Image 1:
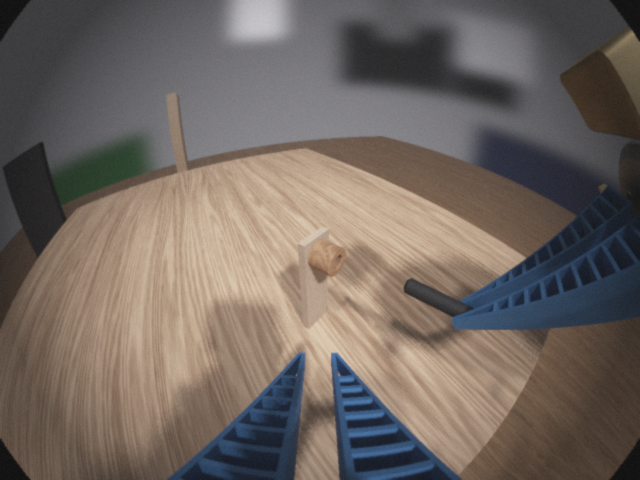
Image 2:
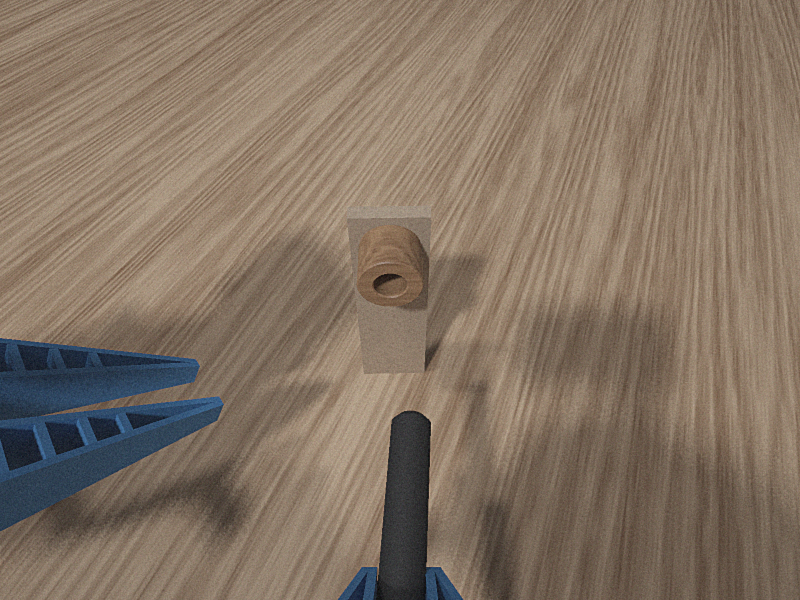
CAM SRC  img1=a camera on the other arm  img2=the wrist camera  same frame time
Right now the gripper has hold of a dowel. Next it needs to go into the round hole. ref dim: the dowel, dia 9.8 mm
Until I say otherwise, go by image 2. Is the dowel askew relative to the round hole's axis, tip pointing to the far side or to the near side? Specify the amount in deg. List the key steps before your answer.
Tip at x=411, y=416
30 mm back along its center line: x=403, y=545
If it were straight, that would be at x=415, y=546
The difference has a component of 0.0 px to the far side
At about 1.43 px/mm, that's 0.0 / 1.43 = 0.0 mm
Its back end leans asin(0.0 / 30) = 0° that way
Final answer: 0°

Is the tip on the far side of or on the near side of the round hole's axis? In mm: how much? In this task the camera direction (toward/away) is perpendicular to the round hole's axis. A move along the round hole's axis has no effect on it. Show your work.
Image 2: tip at x=411, y=416, round hole at x=390, y=286
Image 1: tip at x=405, y=284, round hole at x=337, y=262
Let g be the gap along the axis, d the offset away from image 2's camera, and s the offset to the right in image 2
s ≈ 5.2 mm
In image 2 it looks 32.4 mm out along the axis: 0.74 g + 0.67 d - 0.01 s = 32.4
In image 1 it looks -4.6 mm across the axis (down is positive): 0.73 d - 0.69 s = -4.6
Solving: g = 45.1 mm, d = -1.4 mm
Final answer: Near side, 1.4 mm

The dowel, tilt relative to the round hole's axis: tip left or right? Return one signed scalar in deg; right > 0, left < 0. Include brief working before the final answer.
Tip at x=411, y=416
30 mm back along its center line: x=403, y=545
If it were straight, that would be at x=415, y=546
The difference has a component of 11.7 px left
At about 4.76 px/mm, that's 11.7 / 4.76 = 2.5 mm
Its back end leans asin(2.5 / 30) = 5° that way, so its tip points right
Final answer: 5

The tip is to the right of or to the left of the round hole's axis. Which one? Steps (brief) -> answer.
Tip at x=411, y=416, round hole at x=390, y=286
Gap along the axis ≈ 45.1 mm
Pushed straight in, it lands at x=407, y=282
Its miss has a component of 17.1 px right
Scale that way ≈ 3.27 px/mm
Offset = 17.1 / 3.27 = 5.2 mm
Final answer: Right
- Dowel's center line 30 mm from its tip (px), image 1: x=450, y=306
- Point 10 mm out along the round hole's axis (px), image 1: x=351, y=268
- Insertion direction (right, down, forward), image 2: [-0.02, -0.75, 0.66]
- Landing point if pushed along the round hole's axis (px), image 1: x=342, y=256

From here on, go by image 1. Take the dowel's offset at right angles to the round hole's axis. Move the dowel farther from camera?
No

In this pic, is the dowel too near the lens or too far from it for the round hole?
Too far
